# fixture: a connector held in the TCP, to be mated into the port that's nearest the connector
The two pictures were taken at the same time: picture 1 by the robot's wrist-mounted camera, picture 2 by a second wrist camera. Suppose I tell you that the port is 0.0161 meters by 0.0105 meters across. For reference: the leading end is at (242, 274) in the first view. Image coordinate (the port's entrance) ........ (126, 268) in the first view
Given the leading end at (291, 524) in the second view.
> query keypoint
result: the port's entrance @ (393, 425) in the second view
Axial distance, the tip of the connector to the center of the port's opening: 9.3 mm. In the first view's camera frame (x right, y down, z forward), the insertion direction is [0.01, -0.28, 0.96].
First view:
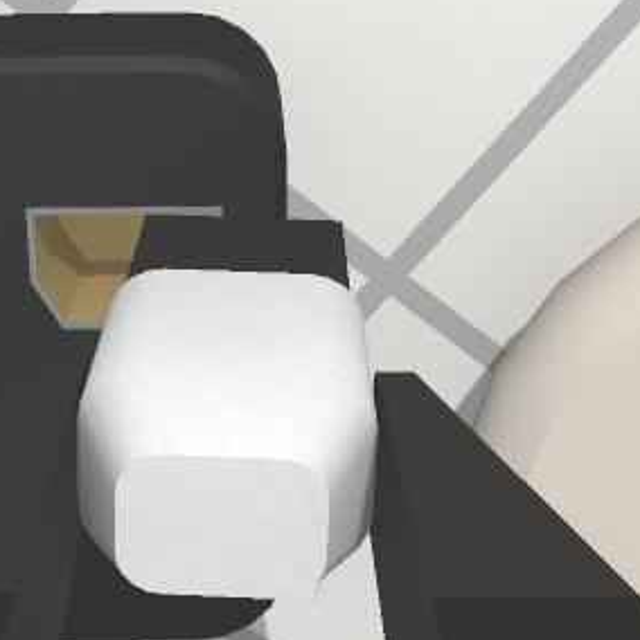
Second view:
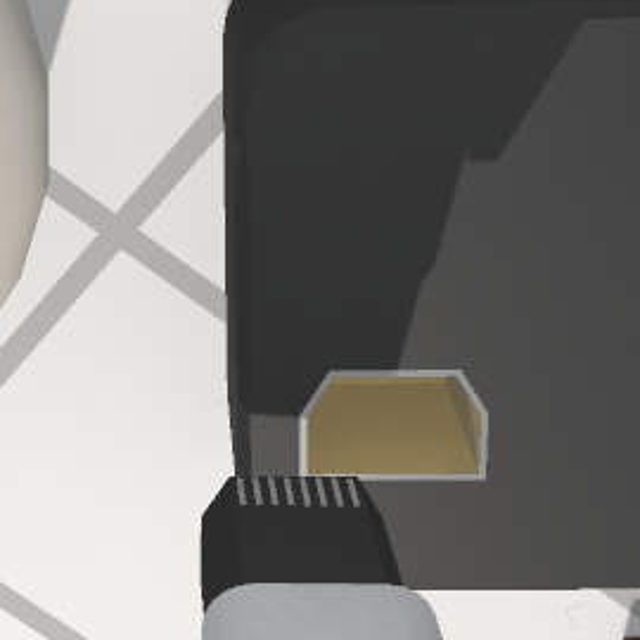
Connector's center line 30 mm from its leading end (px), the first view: (225, 477)
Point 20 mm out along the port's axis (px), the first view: (102, 373)
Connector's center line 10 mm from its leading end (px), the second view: (307, 609)
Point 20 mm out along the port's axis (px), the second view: (438, 581)
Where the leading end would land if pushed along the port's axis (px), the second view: (281, 457)
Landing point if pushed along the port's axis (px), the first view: (242, 232)
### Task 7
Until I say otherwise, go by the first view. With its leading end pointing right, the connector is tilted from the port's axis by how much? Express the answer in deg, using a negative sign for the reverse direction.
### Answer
2
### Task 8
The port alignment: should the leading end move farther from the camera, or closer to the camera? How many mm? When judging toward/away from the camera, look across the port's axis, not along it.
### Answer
Farther, 4.7 mm
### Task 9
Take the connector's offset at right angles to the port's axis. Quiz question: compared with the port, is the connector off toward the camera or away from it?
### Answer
Toward it
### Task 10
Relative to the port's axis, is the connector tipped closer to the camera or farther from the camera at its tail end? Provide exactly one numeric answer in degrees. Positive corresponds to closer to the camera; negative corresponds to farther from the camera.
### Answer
-1
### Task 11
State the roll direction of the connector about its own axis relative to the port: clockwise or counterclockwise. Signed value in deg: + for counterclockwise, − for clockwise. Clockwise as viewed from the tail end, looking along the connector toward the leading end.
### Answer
-2
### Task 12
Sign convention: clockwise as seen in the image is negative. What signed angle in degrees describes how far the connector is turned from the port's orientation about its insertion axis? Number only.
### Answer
-2
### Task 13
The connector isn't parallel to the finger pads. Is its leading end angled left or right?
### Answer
Right
